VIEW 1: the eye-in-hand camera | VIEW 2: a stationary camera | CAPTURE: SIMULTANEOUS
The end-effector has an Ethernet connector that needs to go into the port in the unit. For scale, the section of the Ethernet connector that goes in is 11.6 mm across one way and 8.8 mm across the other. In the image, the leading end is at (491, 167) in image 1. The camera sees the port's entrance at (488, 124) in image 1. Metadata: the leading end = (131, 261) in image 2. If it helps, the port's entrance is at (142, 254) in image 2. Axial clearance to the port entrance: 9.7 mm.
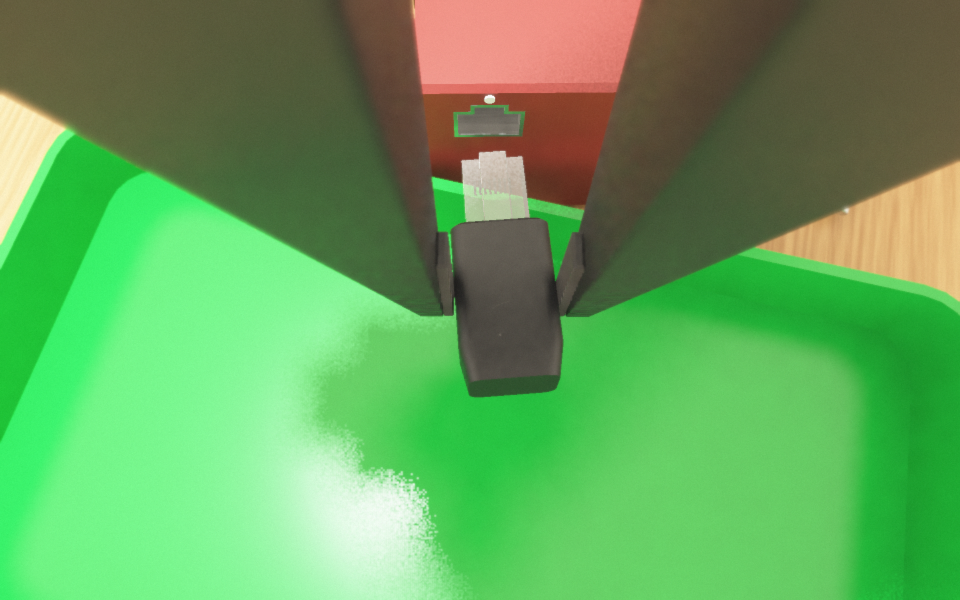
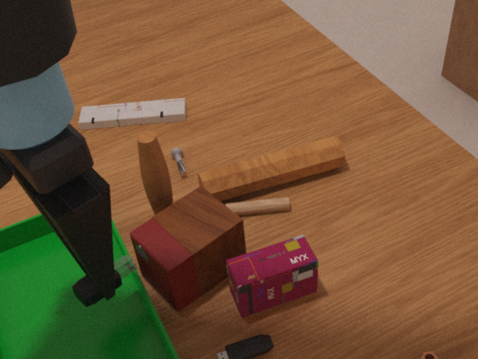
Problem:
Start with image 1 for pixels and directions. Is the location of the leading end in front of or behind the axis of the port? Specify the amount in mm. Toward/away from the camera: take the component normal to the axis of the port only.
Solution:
0.0 mm
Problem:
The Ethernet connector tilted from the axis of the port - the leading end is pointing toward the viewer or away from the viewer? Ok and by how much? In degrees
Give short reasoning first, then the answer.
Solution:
Leading end at (491, 167)
30 mm back along its center line: (505, 309)
If it were straight, that would be at (495, 314)
The difference has a component of 3.6 px toward the viewer
At about 1.66 px/mm, that's 3.6 / 1.66 = 2.2 mm
Its tail end leans asin(2.2 / 30) = 4° that way, so its leading end points away from the viewer
So: Away, 4°
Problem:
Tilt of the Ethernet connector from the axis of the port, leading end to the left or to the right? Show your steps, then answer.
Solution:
Leading end at (491, 167)
30 mm back along its center line: (505, 309)
If it were straight, that would be at (495, 314)
The difference has a component of 10.7 px to the right
At about 5.56 px/mm, that's 10.7 / 5.56 = 1.9 mm
Its tail end leans asin(1.9 / 30) = 4° that way, so its leading end points to the left
So: Left
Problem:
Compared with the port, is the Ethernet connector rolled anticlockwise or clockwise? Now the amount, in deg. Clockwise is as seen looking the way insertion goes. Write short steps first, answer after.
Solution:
Across its leading end, its midline runs from (462, 169) to (521, 165)
Matched to the port, that would run from (462, 169) to (521, 165)
So it's rolled about 0°
So: 0°
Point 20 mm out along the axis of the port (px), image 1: (491, 215)
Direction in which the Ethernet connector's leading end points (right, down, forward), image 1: [-0.08, -0.92, 0.38]
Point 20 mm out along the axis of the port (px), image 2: (119, 269)
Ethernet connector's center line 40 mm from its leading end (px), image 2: (84, 293)
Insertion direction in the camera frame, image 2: [0.75, -0.50, 0.43]
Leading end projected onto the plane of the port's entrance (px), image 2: (142, 254)
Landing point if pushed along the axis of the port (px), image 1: (490, 124)
